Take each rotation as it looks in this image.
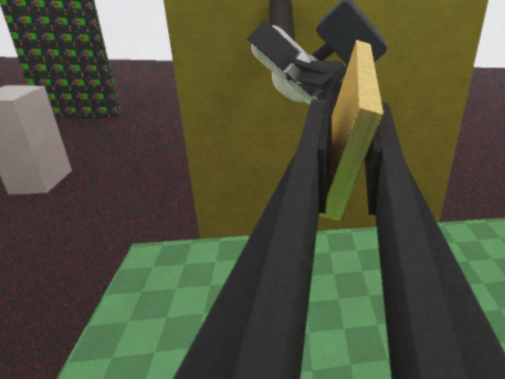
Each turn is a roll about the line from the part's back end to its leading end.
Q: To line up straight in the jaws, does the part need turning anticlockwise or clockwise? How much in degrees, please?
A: anticlockwise, 15°
